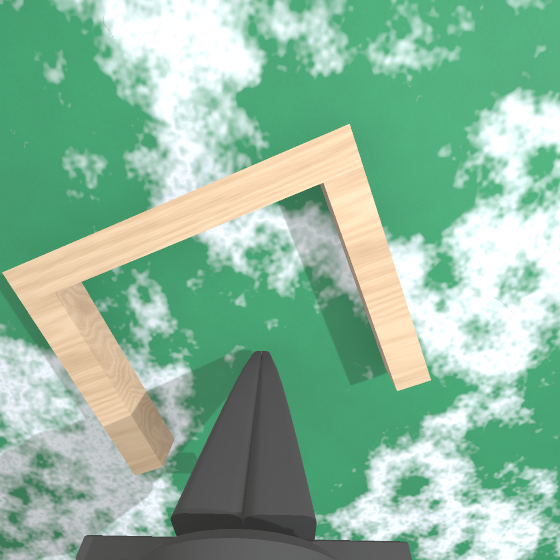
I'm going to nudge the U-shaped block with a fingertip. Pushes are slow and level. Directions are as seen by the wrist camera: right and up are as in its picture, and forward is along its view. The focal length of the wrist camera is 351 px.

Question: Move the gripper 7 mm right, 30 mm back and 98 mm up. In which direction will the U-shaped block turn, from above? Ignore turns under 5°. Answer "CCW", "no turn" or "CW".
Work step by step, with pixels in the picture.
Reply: The push goes from (261, 354) to (276, 105).
In the picture, it goes mostly up.
The center of mass is at (212, 286).
The push's line passes right of the center of mass.
Pushing up, right of the center of mass, turns it counterclockwise.
Answer: CCW

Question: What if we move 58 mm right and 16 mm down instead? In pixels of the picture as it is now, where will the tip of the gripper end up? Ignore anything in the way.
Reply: (390, 391)

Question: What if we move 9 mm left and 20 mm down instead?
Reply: (241, 399)
